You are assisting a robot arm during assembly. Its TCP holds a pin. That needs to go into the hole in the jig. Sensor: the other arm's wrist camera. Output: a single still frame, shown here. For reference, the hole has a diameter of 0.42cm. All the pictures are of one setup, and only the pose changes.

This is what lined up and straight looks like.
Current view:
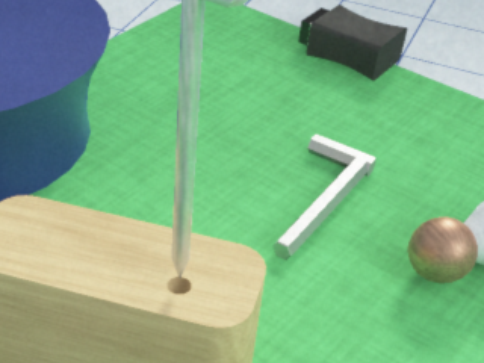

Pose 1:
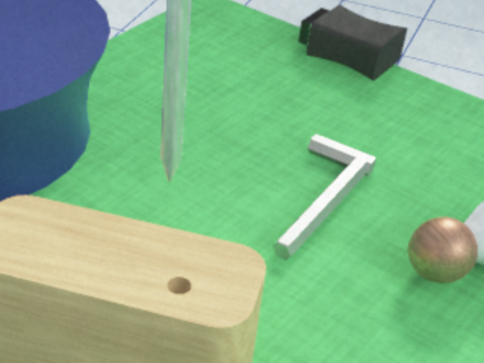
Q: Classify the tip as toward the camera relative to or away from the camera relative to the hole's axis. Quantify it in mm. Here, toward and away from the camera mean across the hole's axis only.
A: Toward, 5.4 mm

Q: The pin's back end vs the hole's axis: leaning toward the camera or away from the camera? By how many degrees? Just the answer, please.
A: Toward, 2°

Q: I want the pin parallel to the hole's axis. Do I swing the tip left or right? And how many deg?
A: Right, 1°

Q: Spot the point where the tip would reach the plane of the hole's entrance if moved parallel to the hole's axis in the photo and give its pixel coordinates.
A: (165,308)

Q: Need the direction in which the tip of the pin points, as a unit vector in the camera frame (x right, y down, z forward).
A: [-0.03, 0.71, 0.71]

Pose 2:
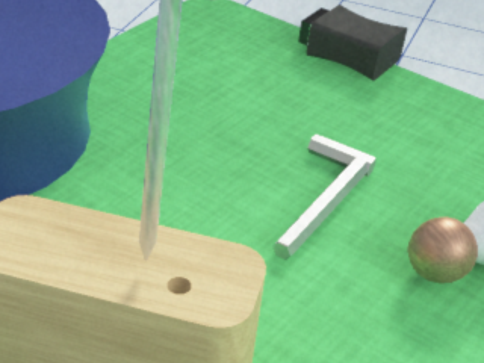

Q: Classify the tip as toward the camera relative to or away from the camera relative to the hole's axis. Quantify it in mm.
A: Away, 4.1 mm

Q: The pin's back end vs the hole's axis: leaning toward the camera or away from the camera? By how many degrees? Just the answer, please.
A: Toward, 2°

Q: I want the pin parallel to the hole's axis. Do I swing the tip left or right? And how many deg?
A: Right, 4°

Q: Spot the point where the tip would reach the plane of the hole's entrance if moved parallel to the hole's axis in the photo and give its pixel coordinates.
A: (145,267)

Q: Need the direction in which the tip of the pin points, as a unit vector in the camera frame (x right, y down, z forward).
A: [-0.08, 0.71, 0.70]

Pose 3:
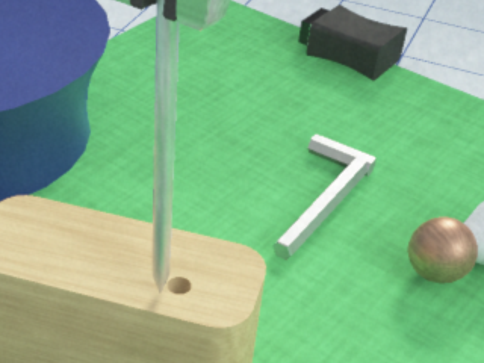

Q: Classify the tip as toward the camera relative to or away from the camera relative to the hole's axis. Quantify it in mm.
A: Toward, 1.9 mm

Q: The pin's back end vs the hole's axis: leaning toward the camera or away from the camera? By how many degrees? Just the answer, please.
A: 0°

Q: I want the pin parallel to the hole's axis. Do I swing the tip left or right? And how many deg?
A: 0°

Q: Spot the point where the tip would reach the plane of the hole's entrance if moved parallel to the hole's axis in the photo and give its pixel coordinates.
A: (160,293)

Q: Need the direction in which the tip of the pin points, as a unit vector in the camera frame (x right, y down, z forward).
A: [-0.02, 0.73, 0.68]

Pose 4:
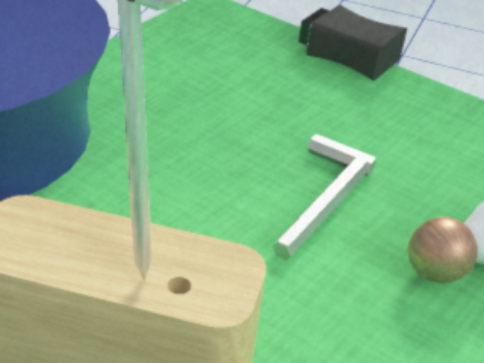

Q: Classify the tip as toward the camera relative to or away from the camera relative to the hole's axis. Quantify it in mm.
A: Away, 1.1 mm

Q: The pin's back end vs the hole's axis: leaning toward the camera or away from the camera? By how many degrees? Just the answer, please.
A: Away, 2°

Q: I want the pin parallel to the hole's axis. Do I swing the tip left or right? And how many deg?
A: Left, 3°

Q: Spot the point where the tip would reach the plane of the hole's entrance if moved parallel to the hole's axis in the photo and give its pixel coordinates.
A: (144,280)

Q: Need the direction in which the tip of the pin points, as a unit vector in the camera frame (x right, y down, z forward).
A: [0.02, 0.75, 0.66]

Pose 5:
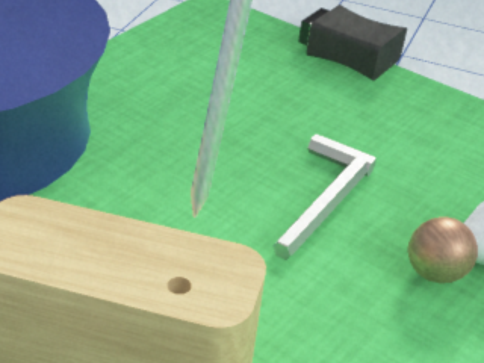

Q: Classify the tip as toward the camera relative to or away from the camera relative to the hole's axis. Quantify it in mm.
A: Away, 3.1 mm

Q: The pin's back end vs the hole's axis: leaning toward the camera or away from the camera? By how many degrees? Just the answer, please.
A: Away, 7°

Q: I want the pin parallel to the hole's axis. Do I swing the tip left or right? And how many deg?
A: Right, 7°

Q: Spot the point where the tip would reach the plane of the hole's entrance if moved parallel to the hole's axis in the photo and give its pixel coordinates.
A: (191,273)

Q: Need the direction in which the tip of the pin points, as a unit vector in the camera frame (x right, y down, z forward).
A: [-0.16, 0.80, 0.58]
